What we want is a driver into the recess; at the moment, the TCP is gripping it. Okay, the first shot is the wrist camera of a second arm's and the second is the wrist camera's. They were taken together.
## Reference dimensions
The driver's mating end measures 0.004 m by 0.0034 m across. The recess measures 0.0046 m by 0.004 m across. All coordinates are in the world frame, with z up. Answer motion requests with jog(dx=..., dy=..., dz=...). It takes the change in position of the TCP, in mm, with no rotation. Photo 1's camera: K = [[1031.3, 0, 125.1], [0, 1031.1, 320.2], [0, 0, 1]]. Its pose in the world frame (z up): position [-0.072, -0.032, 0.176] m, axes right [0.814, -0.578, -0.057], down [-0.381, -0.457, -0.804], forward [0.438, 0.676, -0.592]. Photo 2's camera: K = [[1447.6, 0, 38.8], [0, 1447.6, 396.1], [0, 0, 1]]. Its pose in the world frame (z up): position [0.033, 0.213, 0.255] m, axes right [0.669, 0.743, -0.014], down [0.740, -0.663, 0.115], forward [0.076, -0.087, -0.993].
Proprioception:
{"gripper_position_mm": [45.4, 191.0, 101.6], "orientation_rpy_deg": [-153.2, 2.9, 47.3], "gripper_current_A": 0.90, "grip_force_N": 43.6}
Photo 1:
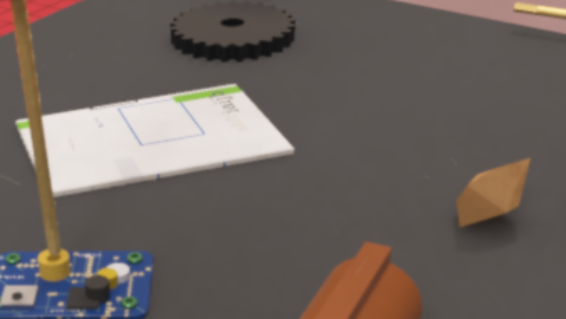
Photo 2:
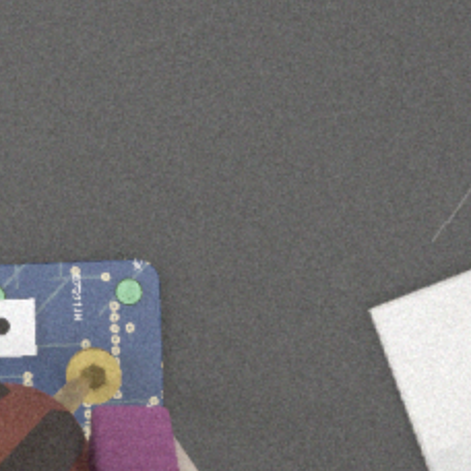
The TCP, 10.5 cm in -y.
jog(dx=0.0, dy=-105.0, dz=0.0)
